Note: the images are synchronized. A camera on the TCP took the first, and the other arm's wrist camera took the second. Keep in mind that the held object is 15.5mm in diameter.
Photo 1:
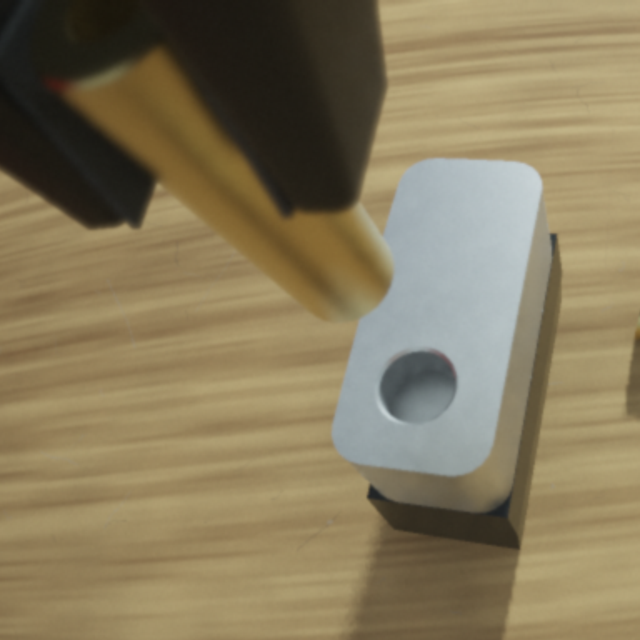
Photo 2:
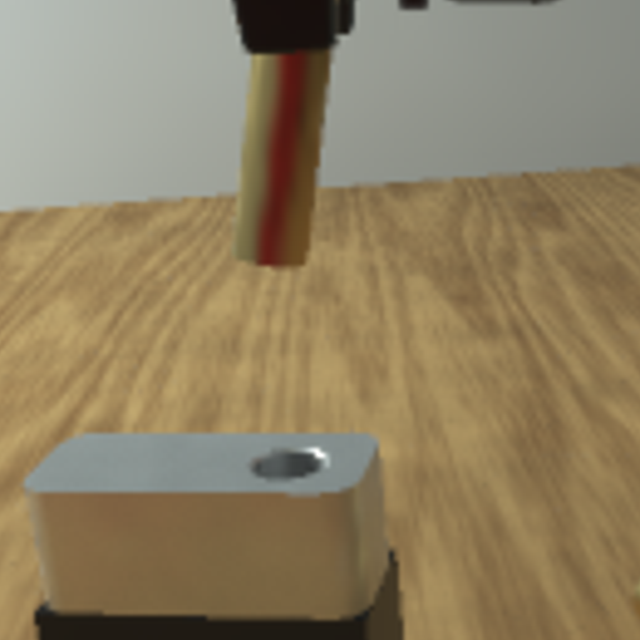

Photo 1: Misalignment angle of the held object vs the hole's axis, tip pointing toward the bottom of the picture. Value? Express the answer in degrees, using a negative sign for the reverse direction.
-12
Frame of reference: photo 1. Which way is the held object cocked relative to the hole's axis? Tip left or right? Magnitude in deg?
Left, 2°
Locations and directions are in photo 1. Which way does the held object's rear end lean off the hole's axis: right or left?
Right
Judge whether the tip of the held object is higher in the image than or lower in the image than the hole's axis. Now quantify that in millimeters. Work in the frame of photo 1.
Lower, 1.0 mm
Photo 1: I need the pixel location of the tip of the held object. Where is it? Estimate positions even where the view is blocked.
(344, 273)
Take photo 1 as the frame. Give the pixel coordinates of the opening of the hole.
(415, 385)
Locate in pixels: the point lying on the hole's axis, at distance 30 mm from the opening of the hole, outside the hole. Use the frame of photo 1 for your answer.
(373, 314)
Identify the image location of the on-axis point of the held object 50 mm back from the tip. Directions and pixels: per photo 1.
(198, 107)
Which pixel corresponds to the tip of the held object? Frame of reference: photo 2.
(269, 257)
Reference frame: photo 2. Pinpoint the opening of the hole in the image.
(288, 463)
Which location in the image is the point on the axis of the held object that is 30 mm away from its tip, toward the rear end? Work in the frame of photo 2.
(285, 108)
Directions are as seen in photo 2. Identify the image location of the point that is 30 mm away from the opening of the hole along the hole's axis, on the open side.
(273, 329)
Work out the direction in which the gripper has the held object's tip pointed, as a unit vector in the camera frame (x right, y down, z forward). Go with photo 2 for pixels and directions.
[-0.13, 0.92, 0.36]
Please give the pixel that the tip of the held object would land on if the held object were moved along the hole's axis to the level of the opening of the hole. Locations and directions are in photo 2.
(293, 463)
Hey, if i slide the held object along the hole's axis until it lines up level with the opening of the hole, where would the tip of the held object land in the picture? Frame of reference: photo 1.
(415, 389)
